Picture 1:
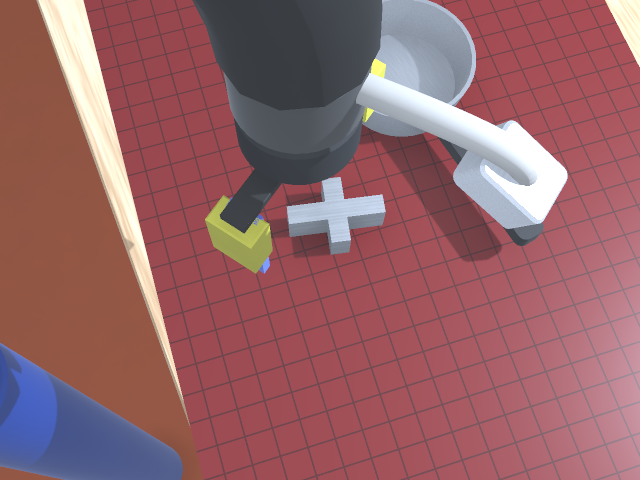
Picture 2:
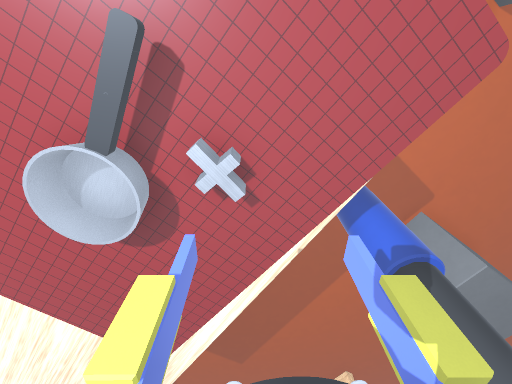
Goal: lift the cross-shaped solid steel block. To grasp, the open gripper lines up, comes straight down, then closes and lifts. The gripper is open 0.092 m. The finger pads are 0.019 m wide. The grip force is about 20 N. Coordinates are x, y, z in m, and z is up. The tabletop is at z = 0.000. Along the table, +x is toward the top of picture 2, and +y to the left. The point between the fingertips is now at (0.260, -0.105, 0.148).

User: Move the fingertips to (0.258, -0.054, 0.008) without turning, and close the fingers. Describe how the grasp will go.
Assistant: It's held firmly, and lifts cleanly.

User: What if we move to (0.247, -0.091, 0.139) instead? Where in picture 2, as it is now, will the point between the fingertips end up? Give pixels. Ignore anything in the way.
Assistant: (249, 253)

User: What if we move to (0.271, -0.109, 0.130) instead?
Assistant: (276, 215)
